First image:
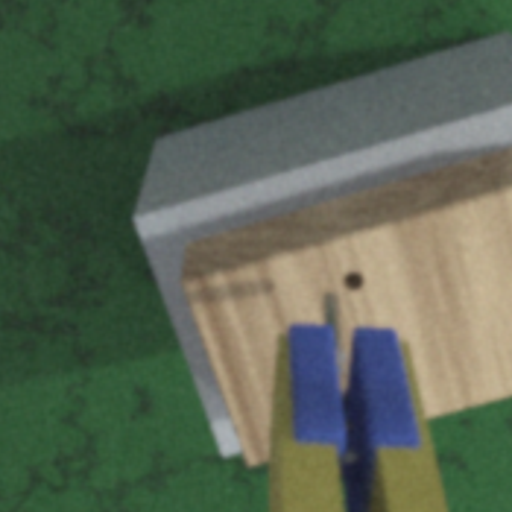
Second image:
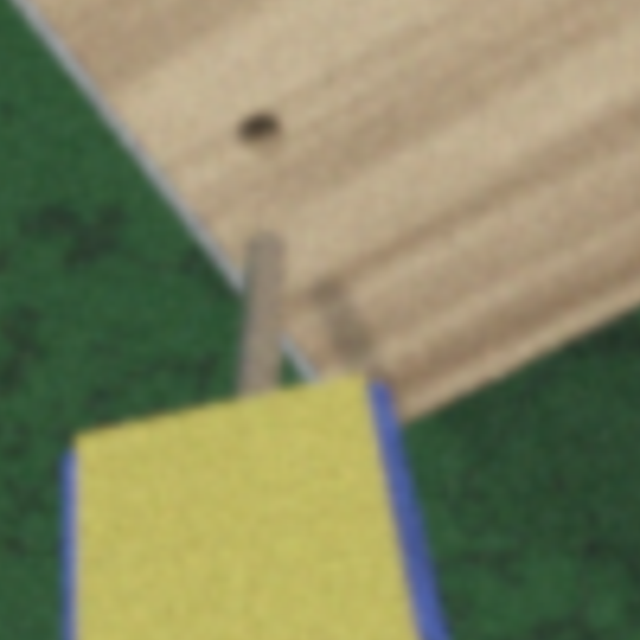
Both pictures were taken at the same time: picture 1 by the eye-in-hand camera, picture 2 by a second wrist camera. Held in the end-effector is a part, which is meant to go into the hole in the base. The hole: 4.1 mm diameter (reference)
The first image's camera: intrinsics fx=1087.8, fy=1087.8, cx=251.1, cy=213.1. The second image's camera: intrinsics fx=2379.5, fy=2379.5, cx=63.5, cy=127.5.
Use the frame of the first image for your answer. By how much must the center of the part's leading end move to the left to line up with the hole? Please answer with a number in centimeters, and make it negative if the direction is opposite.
-0.50
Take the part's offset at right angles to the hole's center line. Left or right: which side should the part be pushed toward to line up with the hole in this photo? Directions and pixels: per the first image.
right
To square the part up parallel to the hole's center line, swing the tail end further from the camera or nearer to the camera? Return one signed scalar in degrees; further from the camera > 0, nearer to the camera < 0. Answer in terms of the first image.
1
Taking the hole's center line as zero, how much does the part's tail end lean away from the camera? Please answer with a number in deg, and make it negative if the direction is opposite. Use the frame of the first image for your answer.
-1
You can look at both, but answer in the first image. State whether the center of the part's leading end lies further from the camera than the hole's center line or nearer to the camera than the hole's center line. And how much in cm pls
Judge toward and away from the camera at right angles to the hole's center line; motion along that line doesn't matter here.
Nearer, 0.17 cm
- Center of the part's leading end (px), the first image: (330, 299)
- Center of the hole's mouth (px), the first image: (353, 281)
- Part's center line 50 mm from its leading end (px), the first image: (343, 441)
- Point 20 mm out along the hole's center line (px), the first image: (363, 327)
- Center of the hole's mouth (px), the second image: (260, 134)
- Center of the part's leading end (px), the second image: (266, 244)
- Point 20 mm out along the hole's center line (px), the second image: (252, 252)
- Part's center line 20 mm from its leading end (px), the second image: (256, 386)
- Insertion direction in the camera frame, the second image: [0.10, -0.46, 0.88]
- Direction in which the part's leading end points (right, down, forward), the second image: [0.11, -0.49, 0.86]
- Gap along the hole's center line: 0.98 cm
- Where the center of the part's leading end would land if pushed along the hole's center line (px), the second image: (269, 187)
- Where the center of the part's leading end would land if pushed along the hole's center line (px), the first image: (326, 278)
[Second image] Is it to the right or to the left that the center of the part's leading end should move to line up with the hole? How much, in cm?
Left, 0.11 cm
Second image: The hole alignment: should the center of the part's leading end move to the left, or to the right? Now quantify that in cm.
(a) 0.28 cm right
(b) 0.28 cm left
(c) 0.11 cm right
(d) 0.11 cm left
d
